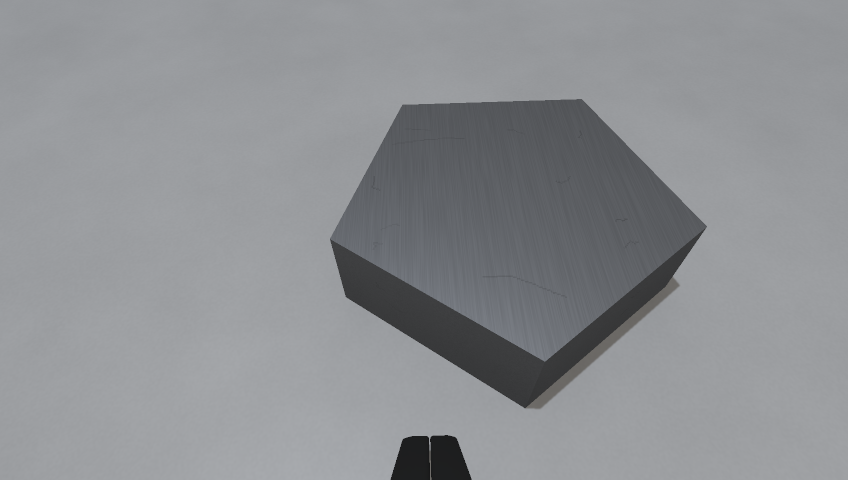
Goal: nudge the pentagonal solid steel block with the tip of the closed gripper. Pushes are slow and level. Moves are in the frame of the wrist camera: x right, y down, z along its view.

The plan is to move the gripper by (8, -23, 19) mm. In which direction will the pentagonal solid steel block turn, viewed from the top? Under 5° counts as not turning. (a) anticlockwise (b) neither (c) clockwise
b

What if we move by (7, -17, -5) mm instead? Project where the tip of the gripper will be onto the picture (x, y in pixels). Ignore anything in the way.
(470, 364)

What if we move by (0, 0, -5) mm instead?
(430, 462)

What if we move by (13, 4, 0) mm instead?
(497, 469)

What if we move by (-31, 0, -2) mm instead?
(259, 454)

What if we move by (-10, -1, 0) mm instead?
(375, 444)
